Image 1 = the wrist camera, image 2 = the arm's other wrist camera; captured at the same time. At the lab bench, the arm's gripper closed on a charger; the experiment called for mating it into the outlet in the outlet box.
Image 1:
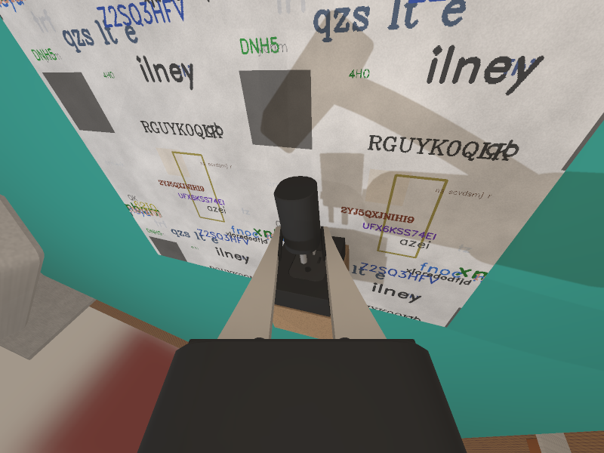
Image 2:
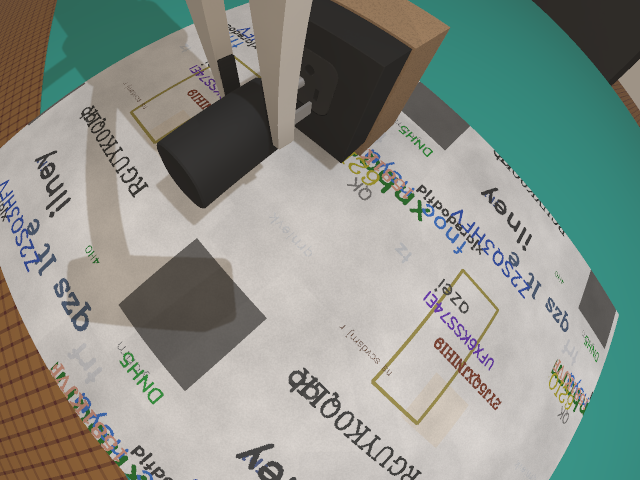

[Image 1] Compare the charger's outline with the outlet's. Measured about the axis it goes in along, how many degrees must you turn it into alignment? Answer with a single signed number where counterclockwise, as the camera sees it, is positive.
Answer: -6.1 degrees

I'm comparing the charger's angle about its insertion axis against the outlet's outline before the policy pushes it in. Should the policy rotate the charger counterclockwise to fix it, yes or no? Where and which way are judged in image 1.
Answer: No.

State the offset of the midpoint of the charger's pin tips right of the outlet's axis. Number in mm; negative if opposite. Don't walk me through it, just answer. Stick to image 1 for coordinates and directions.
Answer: -3

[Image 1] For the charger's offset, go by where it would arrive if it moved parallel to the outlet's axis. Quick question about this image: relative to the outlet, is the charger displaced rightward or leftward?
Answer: It's displaced leftward.

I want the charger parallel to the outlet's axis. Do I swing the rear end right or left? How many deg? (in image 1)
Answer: Left, 1.1°

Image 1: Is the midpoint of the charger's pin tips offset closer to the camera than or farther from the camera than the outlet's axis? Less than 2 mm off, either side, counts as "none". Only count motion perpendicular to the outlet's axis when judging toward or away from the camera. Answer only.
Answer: none

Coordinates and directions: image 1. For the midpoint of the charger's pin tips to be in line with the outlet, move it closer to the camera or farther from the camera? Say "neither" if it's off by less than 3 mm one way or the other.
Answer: neither

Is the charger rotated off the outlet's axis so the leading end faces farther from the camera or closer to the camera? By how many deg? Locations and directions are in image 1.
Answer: Farther, 0.5°

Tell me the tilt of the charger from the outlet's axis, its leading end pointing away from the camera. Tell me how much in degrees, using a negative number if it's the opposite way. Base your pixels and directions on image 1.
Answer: 0.5

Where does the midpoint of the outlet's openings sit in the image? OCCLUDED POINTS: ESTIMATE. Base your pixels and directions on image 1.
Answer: (310, 263)

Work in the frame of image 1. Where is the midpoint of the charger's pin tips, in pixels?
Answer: (305, 256)

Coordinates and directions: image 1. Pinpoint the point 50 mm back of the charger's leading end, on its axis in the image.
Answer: (297, 203)

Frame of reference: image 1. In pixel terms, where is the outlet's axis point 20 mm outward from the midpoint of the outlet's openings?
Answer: (307, 245)

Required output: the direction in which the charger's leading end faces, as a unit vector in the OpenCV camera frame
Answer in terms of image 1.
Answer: [0.11, 0.77, 0.63]

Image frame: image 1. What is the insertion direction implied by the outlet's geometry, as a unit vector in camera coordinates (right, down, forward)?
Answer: [0.13, 0.77, 0.63]

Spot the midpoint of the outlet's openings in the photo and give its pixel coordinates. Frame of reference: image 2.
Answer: (307, 79)

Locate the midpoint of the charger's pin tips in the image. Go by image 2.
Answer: (300, 91)

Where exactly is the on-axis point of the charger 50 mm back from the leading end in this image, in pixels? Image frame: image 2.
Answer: (206, 156)

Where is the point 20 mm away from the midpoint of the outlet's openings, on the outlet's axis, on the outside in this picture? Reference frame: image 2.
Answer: (275, 100)

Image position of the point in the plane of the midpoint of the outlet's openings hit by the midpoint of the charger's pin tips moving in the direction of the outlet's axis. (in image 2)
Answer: (312, 83)

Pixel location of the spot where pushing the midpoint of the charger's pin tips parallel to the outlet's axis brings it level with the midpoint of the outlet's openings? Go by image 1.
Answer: (306, 262)

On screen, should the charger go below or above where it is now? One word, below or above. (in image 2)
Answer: above

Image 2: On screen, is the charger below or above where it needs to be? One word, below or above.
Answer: below

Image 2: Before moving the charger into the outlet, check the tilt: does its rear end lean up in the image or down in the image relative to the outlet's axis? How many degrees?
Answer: Up, 1.0°
